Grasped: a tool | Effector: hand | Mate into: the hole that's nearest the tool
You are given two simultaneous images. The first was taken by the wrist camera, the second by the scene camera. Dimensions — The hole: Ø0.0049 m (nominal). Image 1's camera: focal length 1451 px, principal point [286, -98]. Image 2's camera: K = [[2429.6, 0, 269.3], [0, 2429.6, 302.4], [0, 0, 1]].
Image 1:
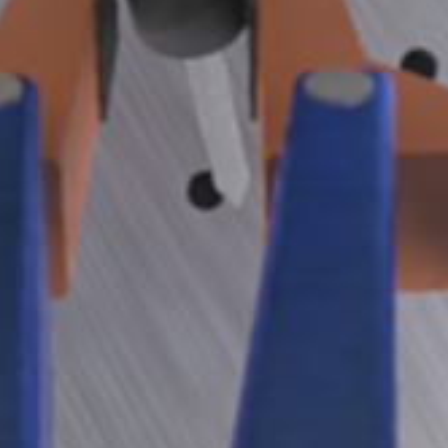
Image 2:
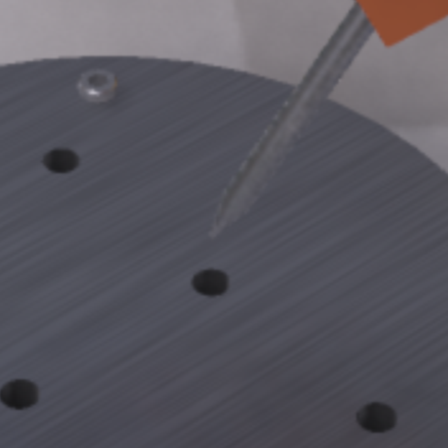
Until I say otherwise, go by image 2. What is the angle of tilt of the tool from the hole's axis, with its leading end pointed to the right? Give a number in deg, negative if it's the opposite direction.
-30.3

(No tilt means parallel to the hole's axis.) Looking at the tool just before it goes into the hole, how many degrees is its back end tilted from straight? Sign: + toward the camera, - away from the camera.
-15.7°

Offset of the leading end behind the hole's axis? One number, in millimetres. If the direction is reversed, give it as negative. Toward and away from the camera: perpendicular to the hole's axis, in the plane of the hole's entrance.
-4

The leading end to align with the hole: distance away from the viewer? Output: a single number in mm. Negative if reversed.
4

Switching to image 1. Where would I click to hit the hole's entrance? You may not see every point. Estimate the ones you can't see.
[206, 190]

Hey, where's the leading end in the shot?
[237, 205]

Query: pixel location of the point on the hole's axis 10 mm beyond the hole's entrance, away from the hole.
[204, 195]

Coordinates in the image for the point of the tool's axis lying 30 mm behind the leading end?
[202, 53]

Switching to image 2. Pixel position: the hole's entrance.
[211, 282]

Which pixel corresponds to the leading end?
[211, 236]

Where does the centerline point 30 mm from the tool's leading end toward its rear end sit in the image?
[348, 39]

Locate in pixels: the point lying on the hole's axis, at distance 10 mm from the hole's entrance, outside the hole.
[212, 223]

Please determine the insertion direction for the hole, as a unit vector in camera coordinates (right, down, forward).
[-0.04, 0.72, 0.70]

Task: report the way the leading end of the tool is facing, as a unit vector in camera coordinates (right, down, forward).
[-0.54, 0.74, 0.40]

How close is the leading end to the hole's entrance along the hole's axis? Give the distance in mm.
12 mm

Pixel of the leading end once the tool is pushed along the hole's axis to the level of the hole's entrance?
[209, 304]

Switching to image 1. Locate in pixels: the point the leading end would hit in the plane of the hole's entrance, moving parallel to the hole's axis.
[237, 198]
